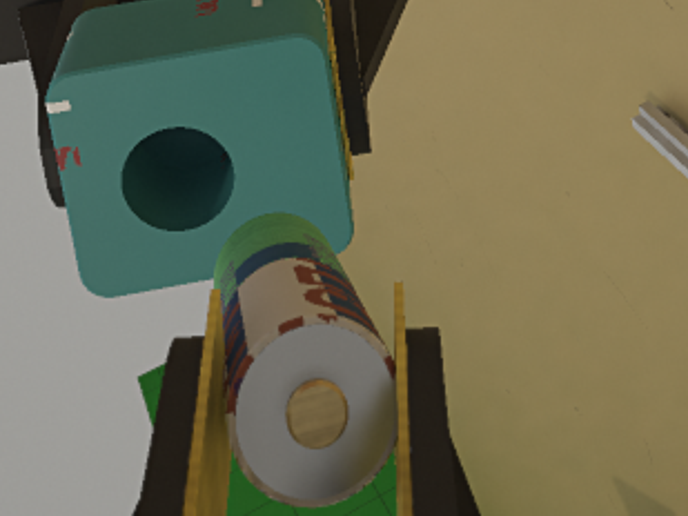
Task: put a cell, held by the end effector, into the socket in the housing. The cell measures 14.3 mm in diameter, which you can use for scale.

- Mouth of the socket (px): (178, 179)
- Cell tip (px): (275, 276)
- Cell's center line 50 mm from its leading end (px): (316, 410)
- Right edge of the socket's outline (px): (234, 181)
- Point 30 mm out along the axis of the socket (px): (157, 318)
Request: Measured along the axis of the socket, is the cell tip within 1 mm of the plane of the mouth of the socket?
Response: No
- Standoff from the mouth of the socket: 25 mm
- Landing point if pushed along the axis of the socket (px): (276, 169)
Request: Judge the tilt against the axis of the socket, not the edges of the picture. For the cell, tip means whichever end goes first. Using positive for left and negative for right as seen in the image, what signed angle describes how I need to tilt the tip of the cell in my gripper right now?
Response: -2.4°
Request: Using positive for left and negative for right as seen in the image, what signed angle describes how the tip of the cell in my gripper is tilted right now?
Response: 2.4°
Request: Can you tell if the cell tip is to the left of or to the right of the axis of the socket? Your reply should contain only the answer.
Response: Right
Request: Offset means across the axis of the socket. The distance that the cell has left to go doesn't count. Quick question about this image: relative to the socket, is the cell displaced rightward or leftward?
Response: It's displaced rightward.
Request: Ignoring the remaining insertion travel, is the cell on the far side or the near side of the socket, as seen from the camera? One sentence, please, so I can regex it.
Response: It is on the near side.
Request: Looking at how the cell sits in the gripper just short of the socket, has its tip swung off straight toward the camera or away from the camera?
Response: Its tip has swung 21.2° away from the camera.
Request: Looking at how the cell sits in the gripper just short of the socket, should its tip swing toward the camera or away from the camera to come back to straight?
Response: Its tip should swing 21.2° toward the camera.
